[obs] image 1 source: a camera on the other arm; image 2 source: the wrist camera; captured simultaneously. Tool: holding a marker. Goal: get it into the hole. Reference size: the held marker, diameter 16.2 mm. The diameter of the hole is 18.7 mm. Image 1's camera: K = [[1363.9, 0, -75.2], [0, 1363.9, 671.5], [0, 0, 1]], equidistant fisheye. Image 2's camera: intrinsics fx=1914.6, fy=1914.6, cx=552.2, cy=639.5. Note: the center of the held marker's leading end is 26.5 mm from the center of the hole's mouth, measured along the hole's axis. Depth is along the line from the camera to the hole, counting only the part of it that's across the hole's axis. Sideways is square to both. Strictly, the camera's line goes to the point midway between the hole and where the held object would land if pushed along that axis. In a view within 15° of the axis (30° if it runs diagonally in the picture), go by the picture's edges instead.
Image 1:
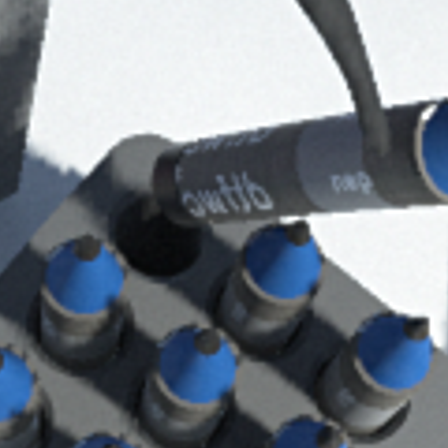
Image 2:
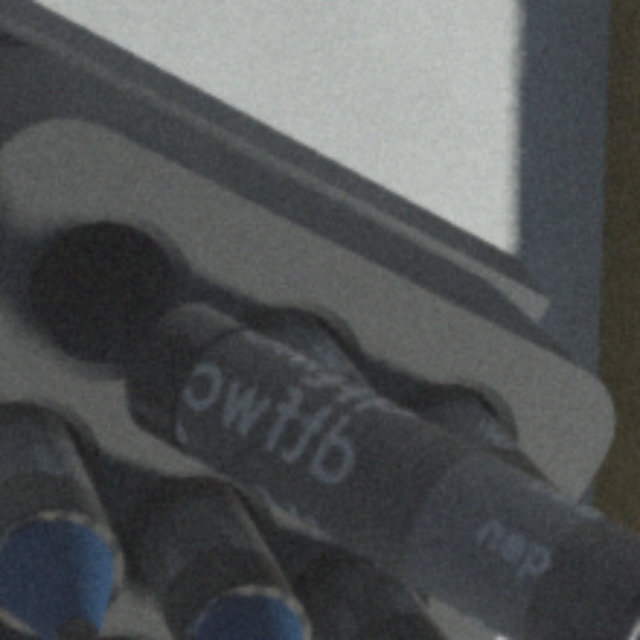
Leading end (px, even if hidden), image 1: (184, 184)
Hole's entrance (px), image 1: (159, 233)
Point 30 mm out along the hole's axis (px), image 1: (171, 177)
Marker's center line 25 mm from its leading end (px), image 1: (267, 172)
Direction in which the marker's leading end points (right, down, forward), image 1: [-0.42, -0.21, 0.88]
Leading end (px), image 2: (171, 366)
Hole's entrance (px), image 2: (107, 298)
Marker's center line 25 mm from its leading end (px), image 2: (333, 455)
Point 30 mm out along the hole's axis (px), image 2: (155, 382)
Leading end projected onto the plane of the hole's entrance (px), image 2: (128, 293)
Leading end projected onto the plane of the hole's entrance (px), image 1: (172, 233)

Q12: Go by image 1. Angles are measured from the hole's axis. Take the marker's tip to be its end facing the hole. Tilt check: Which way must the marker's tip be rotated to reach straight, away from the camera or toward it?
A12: The tip must be rotated 8° toward the camera.

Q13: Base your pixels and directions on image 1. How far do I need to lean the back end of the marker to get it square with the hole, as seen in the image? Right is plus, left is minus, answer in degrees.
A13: -33°

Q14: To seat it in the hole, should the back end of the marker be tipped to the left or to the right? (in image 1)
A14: left
